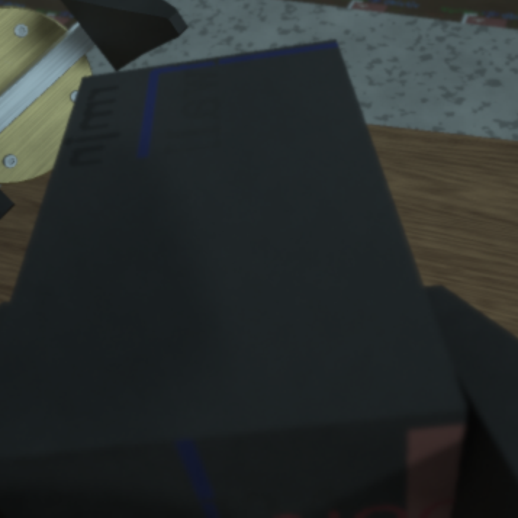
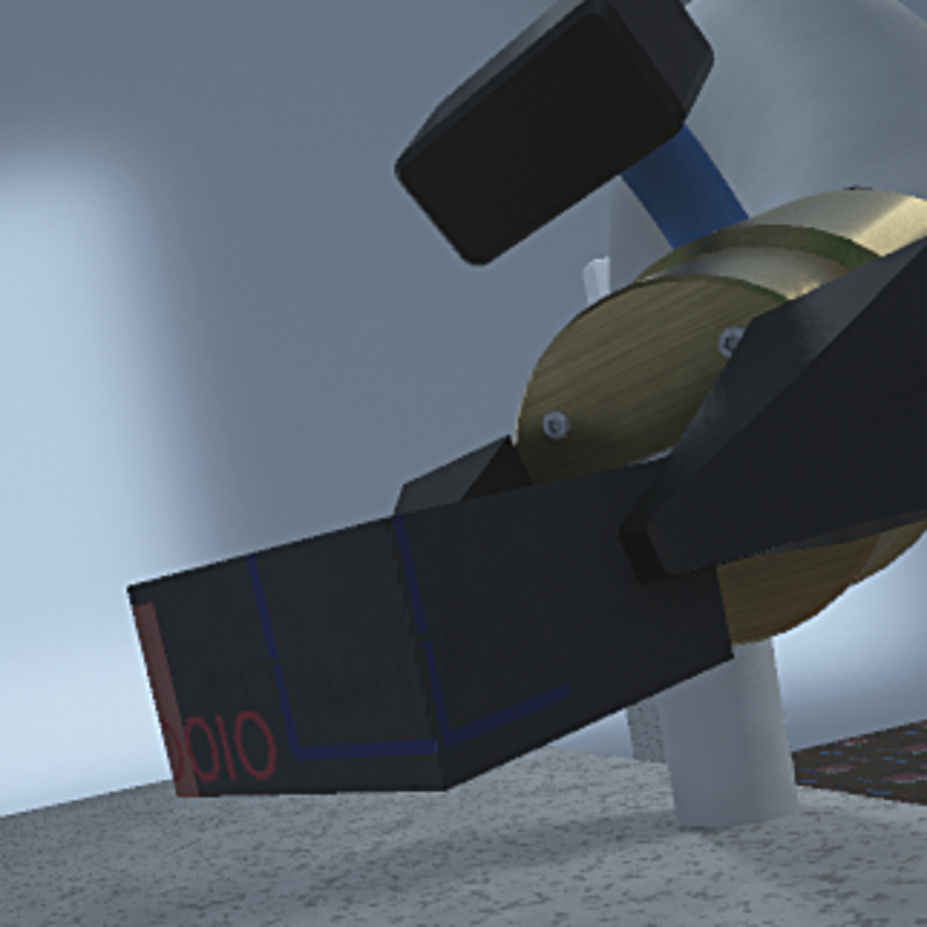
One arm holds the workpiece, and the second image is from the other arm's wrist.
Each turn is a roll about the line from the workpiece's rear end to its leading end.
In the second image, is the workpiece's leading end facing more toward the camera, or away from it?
Toward

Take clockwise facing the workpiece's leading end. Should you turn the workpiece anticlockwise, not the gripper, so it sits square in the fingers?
Yes

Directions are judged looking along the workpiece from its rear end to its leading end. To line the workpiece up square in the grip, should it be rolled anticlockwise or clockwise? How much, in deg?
Clockwise, 7 degrees

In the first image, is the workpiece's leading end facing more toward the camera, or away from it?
Away
